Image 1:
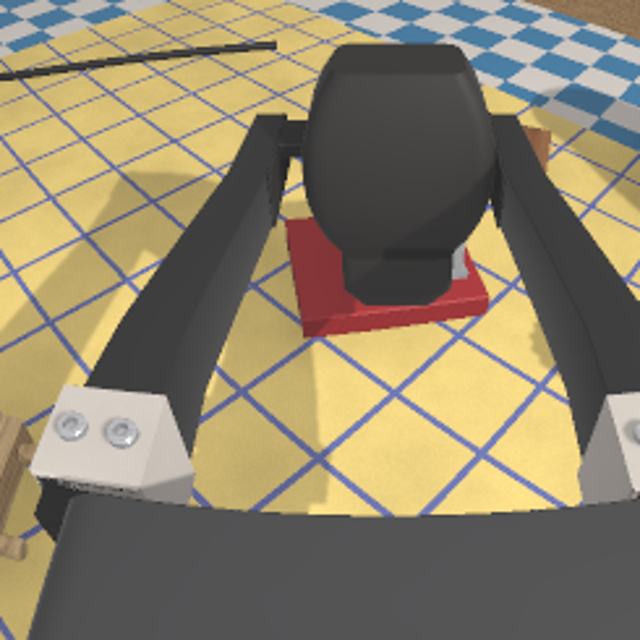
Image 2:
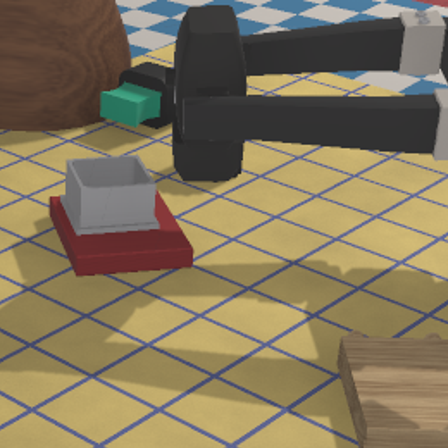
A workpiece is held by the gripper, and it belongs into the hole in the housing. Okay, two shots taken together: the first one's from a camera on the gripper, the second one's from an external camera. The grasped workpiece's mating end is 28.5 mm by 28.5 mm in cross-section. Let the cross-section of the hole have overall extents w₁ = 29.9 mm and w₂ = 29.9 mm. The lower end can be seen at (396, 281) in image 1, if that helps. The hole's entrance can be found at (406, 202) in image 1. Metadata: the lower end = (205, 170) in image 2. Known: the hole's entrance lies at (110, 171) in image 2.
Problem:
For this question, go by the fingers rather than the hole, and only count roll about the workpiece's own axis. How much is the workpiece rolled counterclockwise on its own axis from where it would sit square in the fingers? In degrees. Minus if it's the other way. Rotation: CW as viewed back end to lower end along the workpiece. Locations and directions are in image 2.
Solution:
0
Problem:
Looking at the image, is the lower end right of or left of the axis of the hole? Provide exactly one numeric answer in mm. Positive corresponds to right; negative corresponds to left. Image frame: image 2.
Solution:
41.2
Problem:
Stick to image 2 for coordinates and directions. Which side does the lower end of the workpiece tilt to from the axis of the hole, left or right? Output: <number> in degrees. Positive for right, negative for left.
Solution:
2
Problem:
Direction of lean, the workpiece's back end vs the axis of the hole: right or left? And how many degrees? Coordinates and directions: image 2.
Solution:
Left, 2°
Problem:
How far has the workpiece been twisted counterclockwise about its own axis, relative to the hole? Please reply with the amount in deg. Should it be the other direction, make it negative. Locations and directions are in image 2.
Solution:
-13
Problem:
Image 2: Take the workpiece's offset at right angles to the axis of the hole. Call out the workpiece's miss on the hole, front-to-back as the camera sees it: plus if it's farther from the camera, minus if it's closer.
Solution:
-2.0 mm
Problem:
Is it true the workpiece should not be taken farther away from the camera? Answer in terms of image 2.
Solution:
No
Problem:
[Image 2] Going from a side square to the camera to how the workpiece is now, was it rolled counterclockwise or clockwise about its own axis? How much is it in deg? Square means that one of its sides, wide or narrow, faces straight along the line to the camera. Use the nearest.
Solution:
Counterclockwise, 4°
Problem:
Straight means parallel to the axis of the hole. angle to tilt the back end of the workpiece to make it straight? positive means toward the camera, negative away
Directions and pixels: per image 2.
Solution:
-4°
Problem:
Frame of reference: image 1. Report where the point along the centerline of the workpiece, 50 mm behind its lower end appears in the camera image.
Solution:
(398, 126)
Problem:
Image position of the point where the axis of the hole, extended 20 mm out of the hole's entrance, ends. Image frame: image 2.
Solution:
(112, 128)
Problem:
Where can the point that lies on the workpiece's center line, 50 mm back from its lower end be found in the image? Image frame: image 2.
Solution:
(209, 61)
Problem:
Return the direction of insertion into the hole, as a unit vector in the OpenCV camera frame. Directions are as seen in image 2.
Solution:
[0.01, 0.83, 0.55]
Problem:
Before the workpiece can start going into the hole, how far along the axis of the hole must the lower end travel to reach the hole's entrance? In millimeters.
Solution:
3.1 mm
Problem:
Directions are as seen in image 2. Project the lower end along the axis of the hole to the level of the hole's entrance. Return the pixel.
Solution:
(204, 177)
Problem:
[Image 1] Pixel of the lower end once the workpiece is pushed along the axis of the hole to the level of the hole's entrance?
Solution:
(395, 288)
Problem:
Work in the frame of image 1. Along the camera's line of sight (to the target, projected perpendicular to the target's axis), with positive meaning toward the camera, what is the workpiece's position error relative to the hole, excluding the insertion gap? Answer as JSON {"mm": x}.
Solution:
{"mm": 41.3}
